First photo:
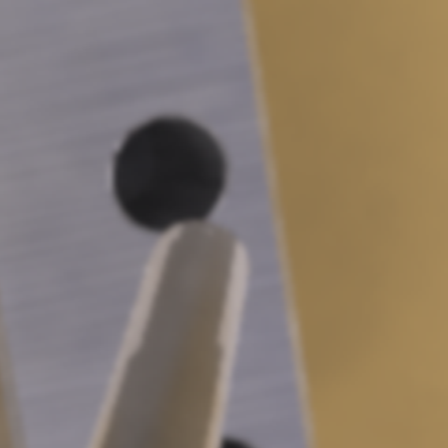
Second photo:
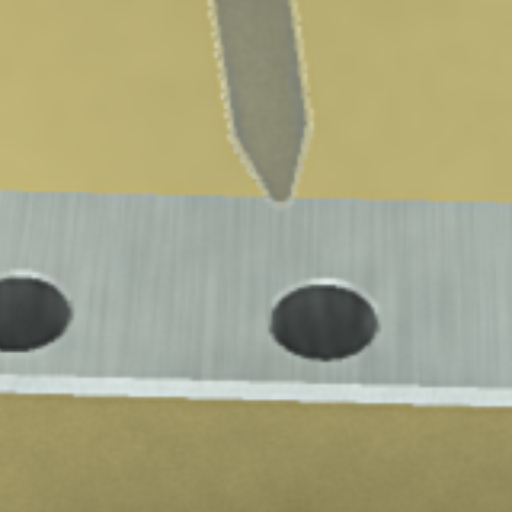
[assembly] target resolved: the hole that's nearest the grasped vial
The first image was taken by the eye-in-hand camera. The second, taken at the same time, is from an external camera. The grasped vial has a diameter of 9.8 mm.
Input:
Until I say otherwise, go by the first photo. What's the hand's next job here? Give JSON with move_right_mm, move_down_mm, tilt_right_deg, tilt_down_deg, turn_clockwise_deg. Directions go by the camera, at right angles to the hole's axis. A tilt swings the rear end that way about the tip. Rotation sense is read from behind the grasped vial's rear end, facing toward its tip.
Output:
{"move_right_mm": -0.3, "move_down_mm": -5.7, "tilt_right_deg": 16, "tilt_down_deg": -13, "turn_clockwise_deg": 0}
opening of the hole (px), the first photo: (169, 175)
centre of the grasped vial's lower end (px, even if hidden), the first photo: (205, 240)
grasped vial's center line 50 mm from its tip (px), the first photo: (157, 437)
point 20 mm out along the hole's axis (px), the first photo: (209, 185)
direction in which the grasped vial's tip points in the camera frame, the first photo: [0.24, -0.42, 0.88]
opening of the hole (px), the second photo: (323, 318)
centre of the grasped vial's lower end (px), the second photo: (282, 204)
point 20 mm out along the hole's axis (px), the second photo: (331, 195)
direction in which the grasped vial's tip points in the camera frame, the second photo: [0.17, 0.79, 0.58]
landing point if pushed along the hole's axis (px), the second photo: (277, 312)
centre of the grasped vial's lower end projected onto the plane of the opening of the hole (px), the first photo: (170, 226)

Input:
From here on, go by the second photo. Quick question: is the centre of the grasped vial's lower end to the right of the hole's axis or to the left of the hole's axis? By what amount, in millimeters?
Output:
left, 5.7 mm
